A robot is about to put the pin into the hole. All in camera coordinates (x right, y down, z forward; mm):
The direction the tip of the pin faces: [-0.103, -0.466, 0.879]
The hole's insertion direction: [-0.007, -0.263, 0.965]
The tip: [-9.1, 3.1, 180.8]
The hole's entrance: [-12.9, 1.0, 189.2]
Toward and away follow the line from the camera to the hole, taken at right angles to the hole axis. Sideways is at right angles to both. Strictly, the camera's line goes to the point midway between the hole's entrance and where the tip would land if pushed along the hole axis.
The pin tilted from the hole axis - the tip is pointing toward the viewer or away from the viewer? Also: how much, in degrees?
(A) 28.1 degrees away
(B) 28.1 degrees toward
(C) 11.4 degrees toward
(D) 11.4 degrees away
C

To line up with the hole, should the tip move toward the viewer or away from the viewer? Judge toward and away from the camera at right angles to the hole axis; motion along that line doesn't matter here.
away

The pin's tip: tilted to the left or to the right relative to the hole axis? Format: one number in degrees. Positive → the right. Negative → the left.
-7.8

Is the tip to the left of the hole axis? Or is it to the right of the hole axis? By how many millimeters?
right, 3.6 mm
